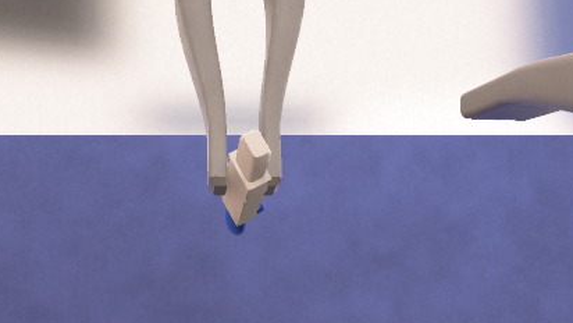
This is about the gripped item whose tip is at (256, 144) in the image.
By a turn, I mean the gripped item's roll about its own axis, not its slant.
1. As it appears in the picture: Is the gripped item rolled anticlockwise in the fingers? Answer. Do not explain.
Yes
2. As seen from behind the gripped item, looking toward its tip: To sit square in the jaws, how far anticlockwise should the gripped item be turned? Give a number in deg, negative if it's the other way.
27
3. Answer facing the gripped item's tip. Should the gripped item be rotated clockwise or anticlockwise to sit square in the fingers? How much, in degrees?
Clockwise, 27°
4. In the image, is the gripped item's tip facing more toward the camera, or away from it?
Toward
